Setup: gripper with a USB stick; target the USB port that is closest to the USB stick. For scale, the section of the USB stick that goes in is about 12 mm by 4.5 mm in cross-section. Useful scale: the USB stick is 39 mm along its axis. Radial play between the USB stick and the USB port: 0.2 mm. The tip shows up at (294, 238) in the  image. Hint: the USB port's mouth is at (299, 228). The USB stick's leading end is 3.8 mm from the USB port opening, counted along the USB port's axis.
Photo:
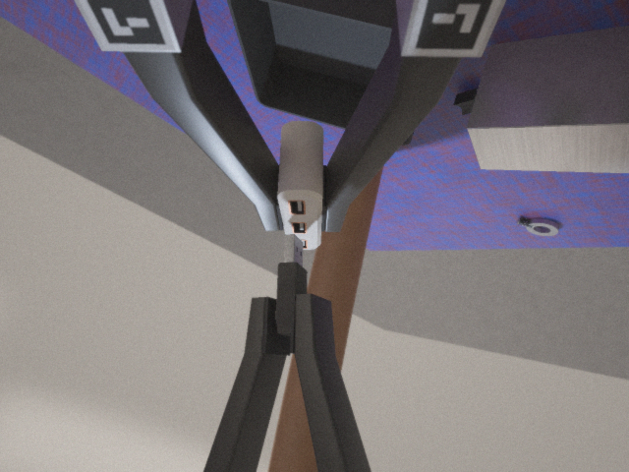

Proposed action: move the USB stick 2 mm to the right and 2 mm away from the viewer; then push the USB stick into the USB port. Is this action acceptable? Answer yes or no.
No. That move goes the wrong way. Roll the USB stick 15° clockwise, as seen from its tail end. Shift the USB stick 2 mm to the right and 2 mm toward the viewer. Then guide it straight in.
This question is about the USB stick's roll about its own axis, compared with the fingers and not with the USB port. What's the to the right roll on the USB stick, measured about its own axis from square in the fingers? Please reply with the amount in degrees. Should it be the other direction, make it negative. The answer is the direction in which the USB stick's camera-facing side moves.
11
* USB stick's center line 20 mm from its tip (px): (292, 286)
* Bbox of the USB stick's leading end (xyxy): [284, 233, 303, 243]
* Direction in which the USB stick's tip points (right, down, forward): [0.02, -0.95, 0.31]
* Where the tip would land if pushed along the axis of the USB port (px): (294, 229)
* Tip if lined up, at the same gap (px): (298, 236)
